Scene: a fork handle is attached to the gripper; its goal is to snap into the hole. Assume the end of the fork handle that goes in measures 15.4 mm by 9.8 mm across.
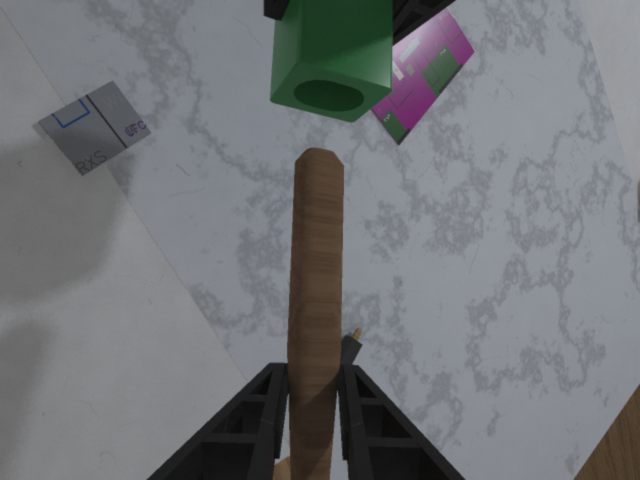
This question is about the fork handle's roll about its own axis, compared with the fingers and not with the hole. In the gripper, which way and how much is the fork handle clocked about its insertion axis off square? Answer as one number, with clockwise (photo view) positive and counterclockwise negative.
24°

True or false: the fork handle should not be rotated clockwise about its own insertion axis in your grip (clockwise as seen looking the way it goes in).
True

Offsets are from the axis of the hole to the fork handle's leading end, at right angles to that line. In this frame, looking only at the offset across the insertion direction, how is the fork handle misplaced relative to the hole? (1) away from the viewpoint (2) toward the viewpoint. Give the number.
1

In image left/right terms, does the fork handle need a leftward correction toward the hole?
No

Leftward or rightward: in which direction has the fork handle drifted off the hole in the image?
Leftward

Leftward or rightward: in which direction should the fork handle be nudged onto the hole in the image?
Rightward
